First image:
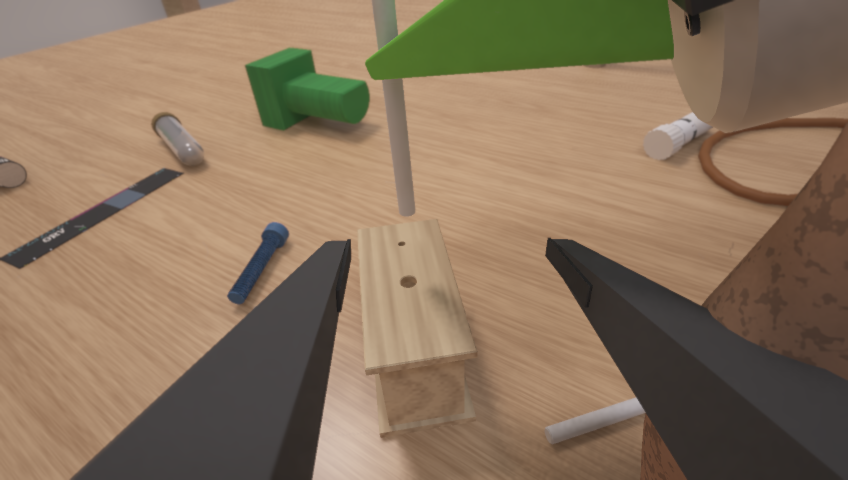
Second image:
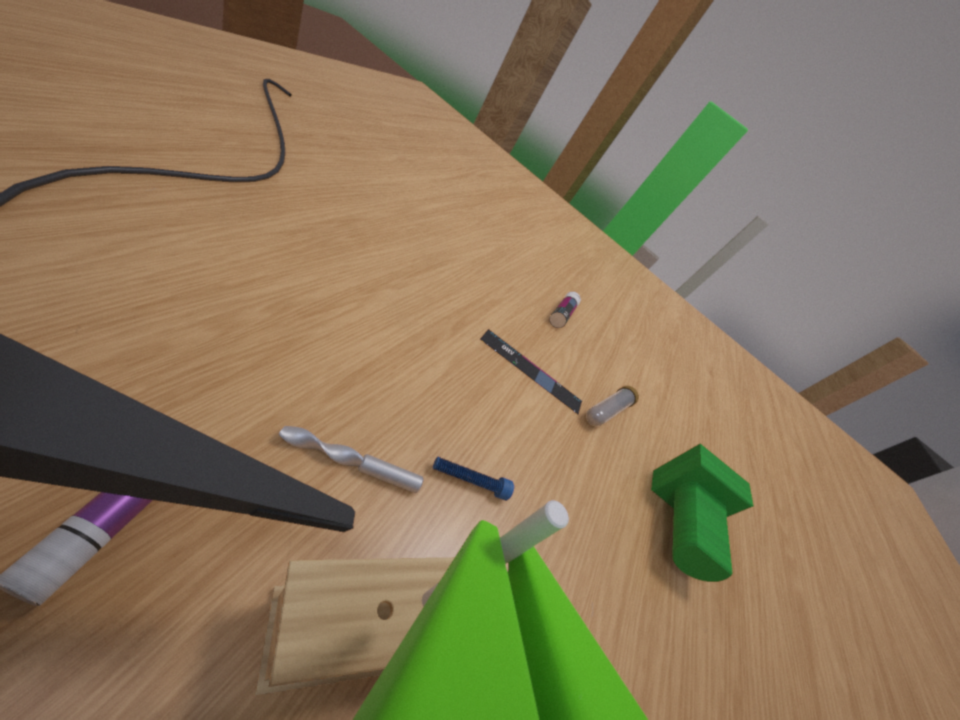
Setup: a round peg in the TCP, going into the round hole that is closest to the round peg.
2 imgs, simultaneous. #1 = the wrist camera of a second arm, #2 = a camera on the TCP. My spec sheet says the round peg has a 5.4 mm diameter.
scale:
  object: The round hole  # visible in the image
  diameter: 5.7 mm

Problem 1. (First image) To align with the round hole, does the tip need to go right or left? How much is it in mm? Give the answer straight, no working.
Left, 2 mm
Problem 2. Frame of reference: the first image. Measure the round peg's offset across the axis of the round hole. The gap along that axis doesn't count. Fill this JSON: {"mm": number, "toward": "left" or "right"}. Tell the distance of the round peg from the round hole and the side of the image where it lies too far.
{"mm": 2, "toward": "right"}
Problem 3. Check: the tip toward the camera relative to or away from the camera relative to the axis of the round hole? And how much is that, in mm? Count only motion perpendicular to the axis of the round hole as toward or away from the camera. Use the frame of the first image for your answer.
Away, 6 mm
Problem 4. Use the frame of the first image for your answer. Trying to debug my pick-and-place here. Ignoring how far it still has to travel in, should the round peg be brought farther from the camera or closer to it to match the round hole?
Closer
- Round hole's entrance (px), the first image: (408, 281)
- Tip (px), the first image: (407, 212)
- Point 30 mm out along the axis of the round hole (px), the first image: (400, 208)
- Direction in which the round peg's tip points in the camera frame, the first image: [0.07, 0.76, 0.65]
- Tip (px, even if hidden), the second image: (429, 600)
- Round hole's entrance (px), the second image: (385, 610)
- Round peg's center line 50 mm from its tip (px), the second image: (507, 547)
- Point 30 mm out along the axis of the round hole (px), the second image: (418, 588)
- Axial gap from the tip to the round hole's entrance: 24 mm
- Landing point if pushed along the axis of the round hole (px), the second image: (401, 616)
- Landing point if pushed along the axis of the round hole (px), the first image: (412, 269)
